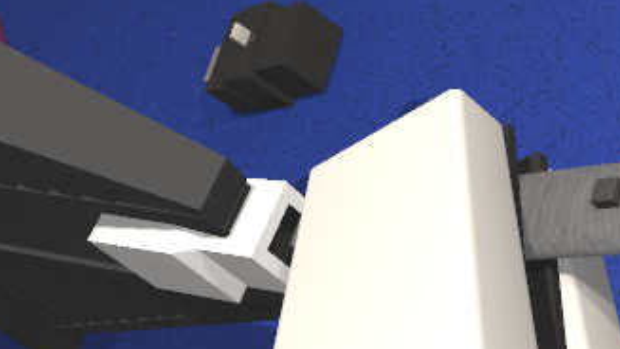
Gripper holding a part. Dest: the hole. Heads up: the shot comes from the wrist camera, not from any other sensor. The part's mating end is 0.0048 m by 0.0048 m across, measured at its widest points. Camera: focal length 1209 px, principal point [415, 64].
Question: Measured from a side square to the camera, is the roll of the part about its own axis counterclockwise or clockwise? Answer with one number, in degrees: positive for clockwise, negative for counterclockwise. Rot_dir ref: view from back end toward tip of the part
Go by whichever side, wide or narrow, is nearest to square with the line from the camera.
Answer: 32

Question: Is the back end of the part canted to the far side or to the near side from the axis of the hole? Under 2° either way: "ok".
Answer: near side

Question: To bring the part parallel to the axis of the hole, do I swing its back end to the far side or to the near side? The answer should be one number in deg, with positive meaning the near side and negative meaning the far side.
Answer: -7

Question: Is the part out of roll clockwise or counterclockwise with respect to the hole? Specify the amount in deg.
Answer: 0°

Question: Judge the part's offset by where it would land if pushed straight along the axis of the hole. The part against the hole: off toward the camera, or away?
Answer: toward the camera

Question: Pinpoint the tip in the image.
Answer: [310, 235]

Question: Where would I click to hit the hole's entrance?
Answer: [293, 239]

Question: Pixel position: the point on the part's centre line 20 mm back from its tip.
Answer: [457, 222]

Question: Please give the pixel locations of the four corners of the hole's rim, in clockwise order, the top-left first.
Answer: [288, 203], [318, 228], [298, 274], [267, 250]

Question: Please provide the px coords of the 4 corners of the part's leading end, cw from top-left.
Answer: [303, 208], [330, 227], [317, 262], [290, 244]

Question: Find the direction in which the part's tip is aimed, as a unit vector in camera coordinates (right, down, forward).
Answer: [-0.71, 0.16, 0.69]

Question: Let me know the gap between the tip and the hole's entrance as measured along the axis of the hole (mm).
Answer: 3.4 mm

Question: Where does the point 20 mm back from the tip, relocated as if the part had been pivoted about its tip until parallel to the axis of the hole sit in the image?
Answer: [471, 256]

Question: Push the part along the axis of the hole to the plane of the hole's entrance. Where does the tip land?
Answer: [286, 232]

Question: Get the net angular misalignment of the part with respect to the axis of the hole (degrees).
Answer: 10°
